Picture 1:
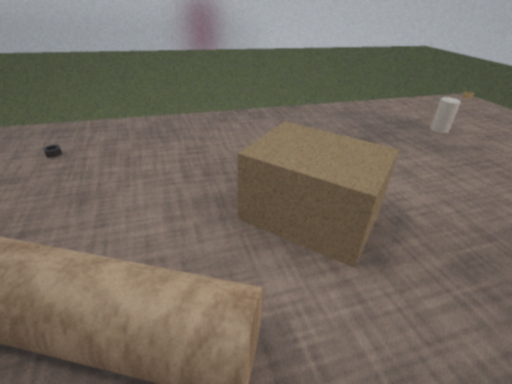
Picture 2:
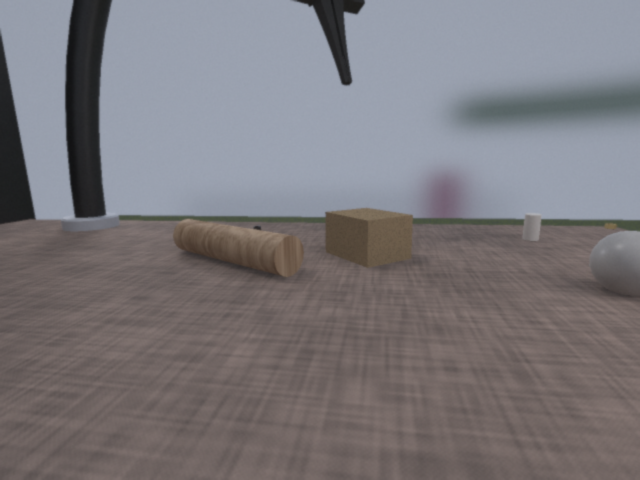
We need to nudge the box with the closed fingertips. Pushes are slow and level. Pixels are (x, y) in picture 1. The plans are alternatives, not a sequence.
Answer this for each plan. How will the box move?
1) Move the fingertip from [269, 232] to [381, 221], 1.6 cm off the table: It slides, and turns counterclockwise by about 25° (seen from above).
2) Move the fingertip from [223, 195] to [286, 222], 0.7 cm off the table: It slides, and turns counterclockwise by about 20° (seen from above).
